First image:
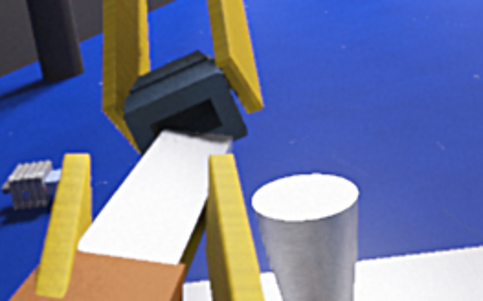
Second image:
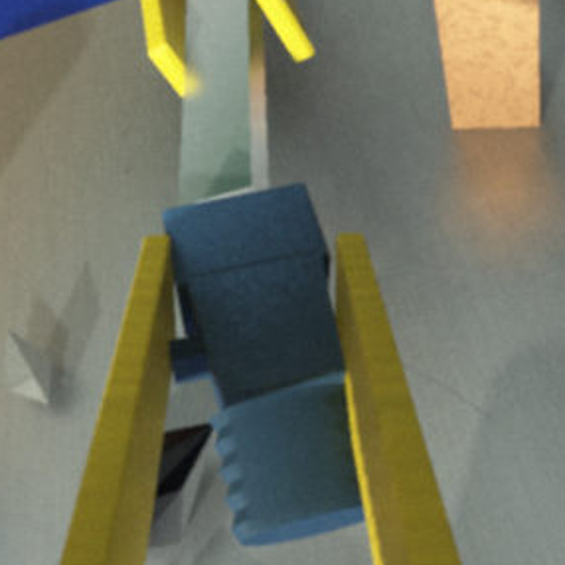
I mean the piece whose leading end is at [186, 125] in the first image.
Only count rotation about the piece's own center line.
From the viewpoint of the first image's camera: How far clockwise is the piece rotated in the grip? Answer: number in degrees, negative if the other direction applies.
0.7
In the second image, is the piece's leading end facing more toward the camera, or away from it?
away
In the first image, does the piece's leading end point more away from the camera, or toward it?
toward
